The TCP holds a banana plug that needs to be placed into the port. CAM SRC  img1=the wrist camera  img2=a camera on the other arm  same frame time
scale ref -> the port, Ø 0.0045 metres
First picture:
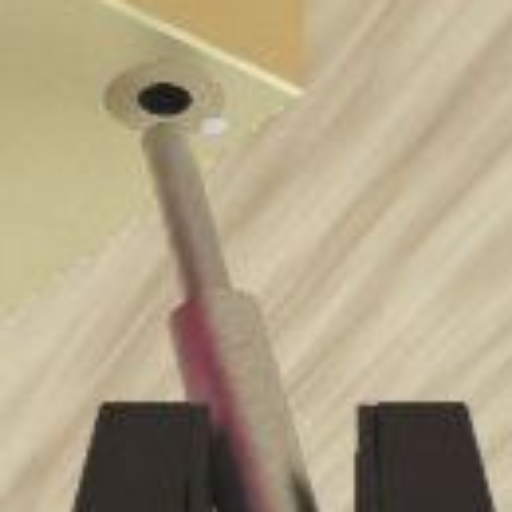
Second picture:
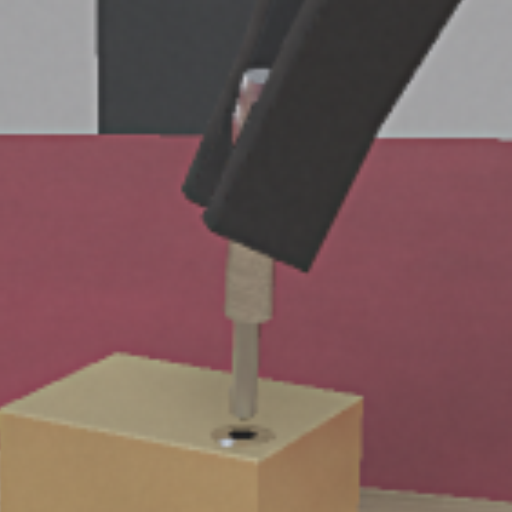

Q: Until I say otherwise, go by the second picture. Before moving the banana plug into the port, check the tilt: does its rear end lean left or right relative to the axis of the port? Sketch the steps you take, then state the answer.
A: Tip at (243, 414)
50 mm back along its center line: (259, 108)
If it were straight, that would be at (248, 82)
The difference has a component of 12.1 px right
At about 7.06 px/mm, that's 12.1 / 7.06 = 1.7 mm
Its rear end leans asin(1.7 / 50) = 2° that way, so its tip points left
Answer: Right
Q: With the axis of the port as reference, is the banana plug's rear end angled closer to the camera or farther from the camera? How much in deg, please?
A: 14° closer
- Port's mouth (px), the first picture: (164, 99)
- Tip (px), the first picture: (163, 132)
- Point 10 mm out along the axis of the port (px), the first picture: (160, 199)
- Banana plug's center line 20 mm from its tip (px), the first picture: (219, 338)
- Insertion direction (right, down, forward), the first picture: [0.00, -0.87, 0.49]
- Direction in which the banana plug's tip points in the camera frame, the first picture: [-0.24, -0.85, 0.46]
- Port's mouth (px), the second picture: (242, 435)
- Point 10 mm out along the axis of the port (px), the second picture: (243, 373)
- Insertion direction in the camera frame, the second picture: [-0.02, 0.90, 0.44]
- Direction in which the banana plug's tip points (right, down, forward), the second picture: [-0.05, 0.77, 0.64]
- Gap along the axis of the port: 3.4 mm
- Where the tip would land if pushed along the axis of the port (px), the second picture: (242, 435)
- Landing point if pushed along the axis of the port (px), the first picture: (164, 99)
